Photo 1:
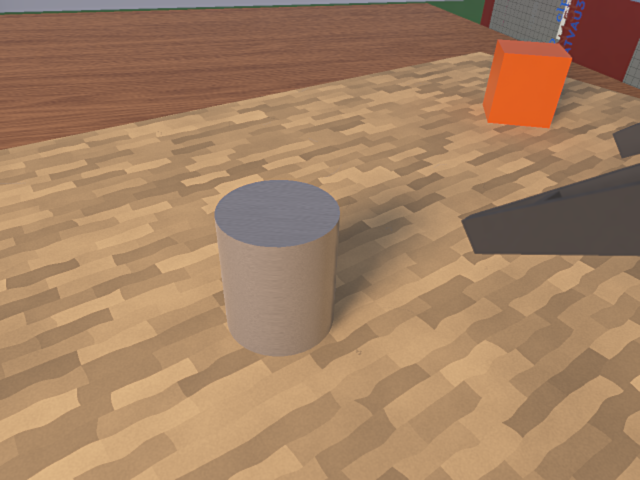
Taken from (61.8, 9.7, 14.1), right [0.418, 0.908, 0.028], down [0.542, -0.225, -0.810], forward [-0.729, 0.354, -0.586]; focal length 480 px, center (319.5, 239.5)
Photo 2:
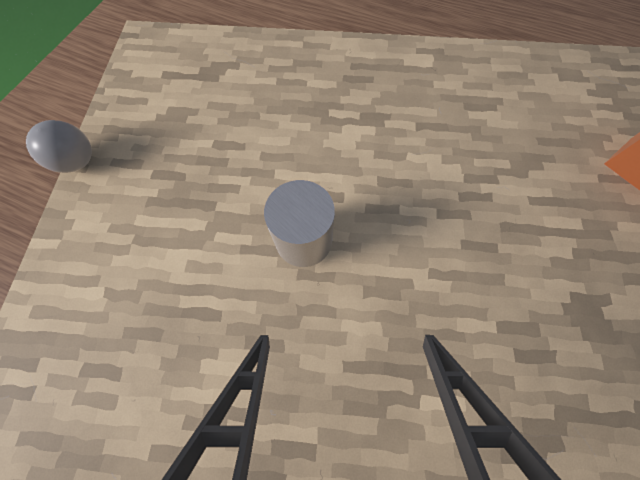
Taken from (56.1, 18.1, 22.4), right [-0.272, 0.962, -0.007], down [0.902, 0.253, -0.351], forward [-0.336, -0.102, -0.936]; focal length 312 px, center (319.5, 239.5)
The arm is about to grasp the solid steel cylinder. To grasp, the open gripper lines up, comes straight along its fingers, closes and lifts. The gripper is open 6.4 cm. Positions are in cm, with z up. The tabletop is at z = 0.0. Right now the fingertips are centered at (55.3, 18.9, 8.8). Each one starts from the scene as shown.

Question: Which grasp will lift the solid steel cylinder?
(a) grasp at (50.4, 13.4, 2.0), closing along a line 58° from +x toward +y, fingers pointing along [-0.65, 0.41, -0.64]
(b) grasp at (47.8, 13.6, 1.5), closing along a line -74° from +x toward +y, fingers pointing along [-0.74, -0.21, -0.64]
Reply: (b)

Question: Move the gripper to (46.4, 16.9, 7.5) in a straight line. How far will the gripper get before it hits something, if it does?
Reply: All the way

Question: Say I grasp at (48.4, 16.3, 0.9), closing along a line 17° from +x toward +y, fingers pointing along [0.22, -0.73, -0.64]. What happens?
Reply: A finger catches its edge, and pushes it aside.

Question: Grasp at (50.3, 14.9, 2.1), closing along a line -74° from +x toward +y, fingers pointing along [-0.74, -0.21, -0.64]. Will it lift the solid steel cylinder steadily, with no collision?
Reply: No.

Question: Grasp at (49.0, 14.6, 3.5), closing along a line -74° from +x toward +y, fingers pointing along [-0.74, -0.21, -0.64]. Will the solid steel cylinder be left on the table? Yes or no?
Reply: No

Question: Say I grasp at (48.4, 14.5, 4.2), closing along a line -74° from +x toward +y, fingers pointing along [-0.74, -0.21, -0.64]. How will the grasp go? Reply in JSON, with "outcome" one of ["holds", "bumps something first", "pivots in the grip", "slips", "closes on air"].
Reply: {"outcome": "holds"}

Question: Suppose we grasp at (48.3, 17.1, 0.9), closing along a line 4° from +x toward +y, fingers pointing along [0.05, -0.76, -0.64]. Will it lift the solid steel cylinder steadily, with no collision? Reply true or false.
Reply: false

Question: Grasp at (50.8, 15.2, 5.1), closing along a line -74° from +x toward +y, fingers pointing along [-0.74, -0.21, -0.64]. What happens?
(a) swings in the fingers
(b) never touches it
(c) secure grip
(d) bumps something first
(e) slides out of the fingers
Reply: b

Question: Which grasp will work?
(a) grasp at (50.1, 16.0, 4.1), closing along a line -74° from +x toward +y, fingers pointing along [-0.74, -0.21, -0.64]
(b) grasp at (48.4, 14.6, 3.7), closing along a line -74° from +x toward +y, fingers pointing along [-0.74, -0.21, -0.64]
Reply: (b)
